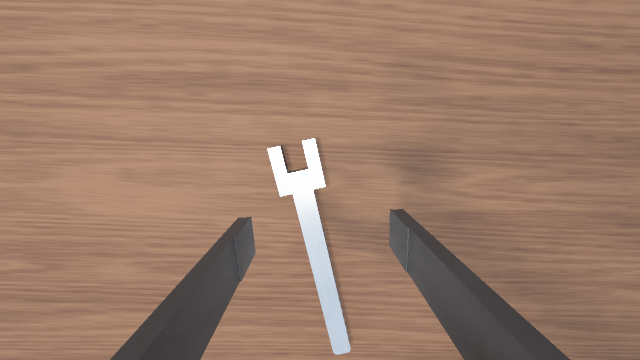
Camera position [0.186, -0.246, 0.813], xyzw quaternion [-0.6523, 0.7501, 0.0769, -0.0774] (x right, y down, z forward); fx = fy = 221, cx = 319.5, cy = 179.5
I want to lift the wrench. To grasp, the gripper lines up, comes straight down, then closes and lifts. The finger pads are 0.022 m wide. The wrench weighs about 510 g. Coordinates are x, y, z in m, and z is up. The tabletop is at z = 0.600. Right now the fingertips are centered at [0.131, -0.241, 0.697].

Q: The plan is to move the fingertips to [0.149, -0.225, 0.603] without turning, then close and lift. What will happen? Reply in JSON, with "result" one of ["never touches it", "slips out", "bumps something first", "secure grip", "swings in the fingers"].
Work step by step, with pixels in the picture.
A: Open fingertips: [261, 175] and [340, 171]
Their height above the table: 0.003 m
Way in: clear.
The fingers overlap it by 0.009 m from their tips.
Width at the pads: 0.047 m
Once gripped, the pads press on it about 10° from head-on.
Weight: about 510 g
Center of mass: [317, 247], 0.080 m horizontally from the middle of where it's gripped
That's more twist than the pads can resist.
Answer: {"result": "swings in the fingers"}
